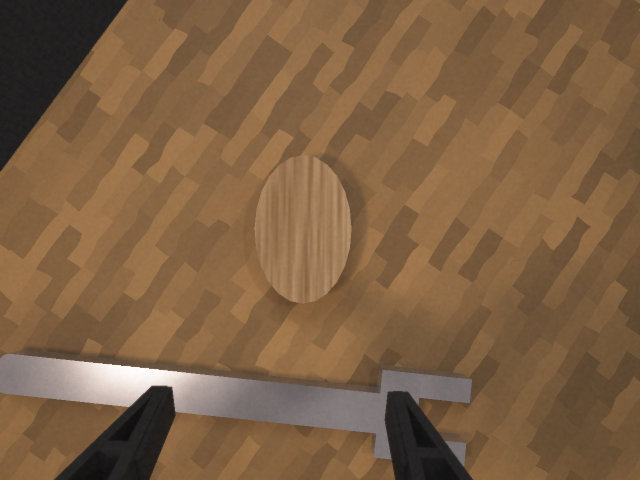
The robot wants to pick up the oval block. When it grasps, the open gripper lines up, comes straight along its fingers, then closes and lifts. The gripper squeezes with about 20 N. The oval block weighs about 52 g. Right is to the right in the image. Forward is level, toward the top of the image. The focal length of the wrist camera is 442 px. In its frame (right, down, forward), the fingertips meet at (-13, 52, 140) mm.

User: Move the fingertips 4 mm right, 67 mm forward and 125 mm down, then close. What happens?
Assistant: It's held firmly, and lifts cleanly.

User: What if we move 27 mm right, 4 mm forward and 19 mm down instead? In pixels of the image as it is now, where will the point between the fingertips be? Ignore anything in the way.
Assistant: (359, 375)

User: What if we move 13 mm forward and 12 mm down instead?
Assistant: (283, 354)

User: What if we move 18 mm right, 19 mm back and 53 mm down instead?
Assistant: (330, 408)
